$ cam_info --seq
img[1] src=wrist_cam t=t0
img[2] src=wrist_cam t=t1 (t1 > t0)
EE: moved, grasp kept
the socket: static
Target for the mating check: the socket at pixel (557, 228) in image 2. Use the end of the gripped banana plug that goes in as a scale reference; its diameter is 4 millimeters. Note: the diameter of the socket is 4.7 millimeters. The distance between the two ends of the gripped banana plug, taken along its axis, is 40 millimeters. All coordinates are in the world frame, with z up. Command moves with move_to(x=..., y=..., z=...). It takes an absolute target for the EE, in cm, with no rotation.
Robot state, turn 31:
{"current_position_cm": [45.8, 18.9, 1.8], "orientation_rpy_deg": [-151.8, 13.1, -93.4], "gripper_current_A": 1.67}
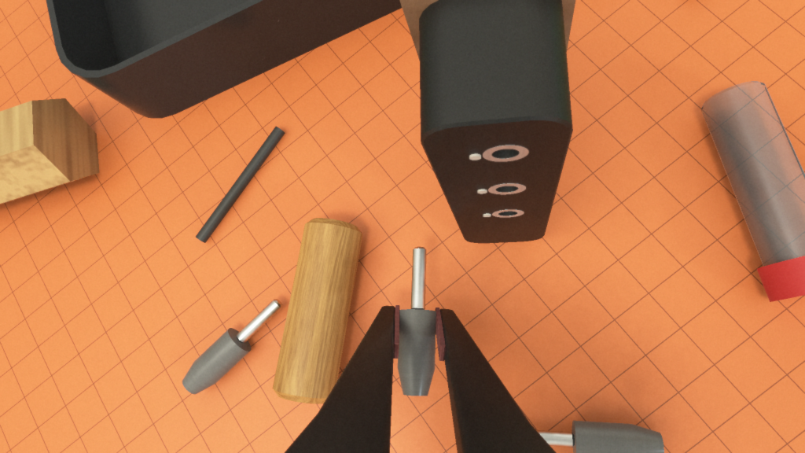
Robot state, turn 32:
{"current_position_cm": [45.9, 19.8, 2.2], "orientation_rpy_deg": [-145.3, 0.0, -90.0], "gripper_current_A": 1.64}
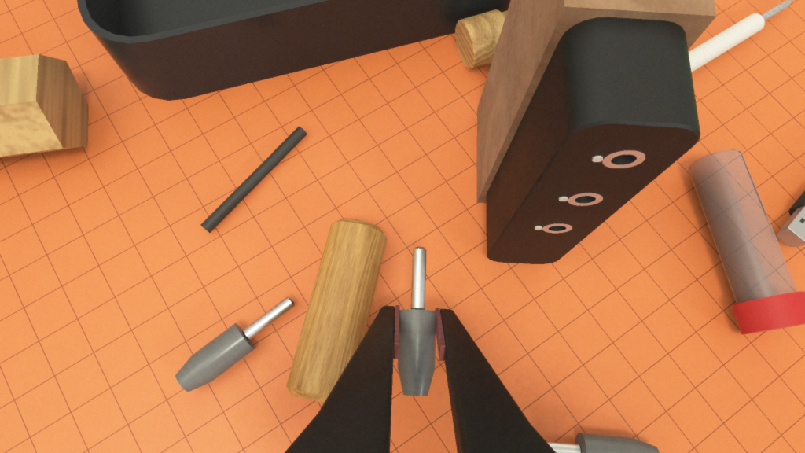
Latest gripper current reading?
1.64 A

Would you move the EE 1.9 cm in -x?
move_to(x=44.0, y=19.8, z=2.2)

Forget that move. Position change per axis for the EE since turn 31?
[0.1, 0.9, 0.4]

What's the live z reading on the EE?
2.2
